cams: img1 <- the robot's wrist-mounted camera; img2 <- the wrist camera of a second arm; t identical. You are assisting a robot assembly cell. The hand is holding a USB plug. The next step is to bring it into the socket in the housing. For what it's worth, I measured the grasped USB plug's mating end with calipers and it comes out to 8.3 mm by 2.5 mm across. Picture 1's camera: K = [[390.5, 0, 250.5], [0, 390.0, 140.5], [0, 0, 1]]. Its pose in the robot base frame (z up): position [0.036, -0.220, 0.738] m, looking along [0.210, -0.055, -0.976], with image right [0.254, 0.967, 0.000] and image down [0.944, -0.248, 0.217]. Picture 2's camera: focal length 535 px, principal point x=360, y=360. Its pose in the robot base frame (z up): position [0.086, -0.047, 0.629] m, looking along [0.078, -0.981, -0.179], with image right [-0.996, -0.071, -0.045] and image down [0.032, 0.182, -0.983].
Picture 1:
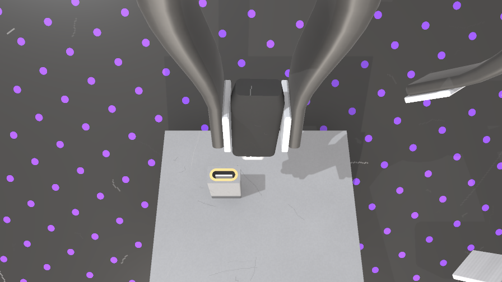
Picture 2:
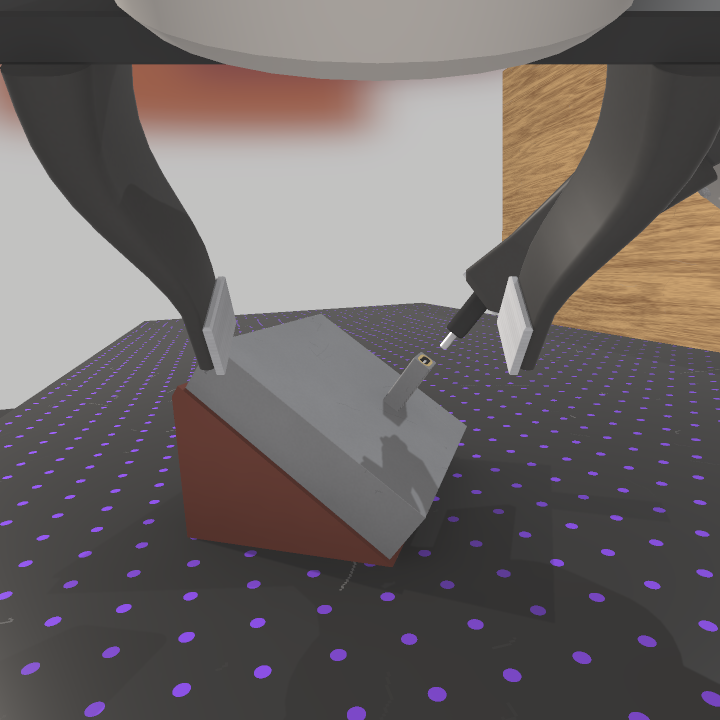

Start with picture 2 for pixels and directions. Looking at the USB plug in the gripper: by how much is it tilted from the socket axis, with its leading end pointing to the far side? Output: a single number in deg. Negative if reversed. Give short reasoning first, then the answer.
Leading end at x=444, y=346
10 mm back along its center line: x=462, y=323
If it were straight, that would be at x=461, y=322
The difference has a component of 0.2 px to the near side
At about 0.54 px/mm, that's 0.2 / 0.54 = 0.4 mm
Its back end leans asin(0.4 / 10) = 2° that way, so its leading end points to the far side
Answer: 2
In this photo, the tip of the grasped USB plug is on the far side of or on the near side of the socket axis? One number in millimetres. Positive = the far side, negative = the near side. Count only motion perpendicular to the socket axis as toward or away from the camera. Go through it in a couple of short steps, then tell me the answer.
Picture 2: leading end at x=444, y=346, socket at x=425, y=360
Picture 1: leading end at x=252, y=156, socket at x=223, y=174
Let g be the gap along the axis, d the offset away from picture 2's camera, and s the offset to the right in picture 2
s ≈ 2.3 mm
In picture 2 it looks 7.8 mm out along the axis: 0.96 g + 0.27 d = 7.8
In picture 1 it looks 11.7 mm across the axis (right is positive): -0.99 d + 0.15 s = 11.7
Solving: g = 11.4 mm, d = -11.5 mm
Answer: -11.5
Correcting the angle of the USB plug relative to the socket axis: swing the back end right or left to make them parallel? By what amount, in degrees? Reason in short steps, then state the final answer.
Leading end at x=444, y=346
10 mm back along its center line: x=462, y=323
If it were straight, that would be at x=461, y=322
The difference has a component of 0.9 px right
At about 2.99 px/mm, that's 0.9 / 2.99 = 0.3 mm
Its back end leans asin(0.3 / 10) = 2° that way, so its leading end points left
Answer: Left, 2°
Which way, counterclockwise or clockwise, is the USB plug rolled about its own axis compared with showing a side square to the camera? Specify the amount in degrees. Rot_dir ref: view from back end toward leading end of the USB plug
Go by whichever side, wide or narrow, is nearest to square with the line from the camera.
Clockwise, 2°
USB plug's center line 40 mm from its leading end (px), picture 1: x=257, y=97
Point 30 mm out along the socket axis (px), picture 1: x=217, y=142
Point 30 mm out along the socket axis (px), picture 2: x=474, y=294
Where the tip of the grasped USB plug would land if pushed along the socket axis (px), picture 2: x=425, y=371
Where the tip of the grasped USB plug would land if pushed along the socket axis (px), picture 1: x=252, y=167
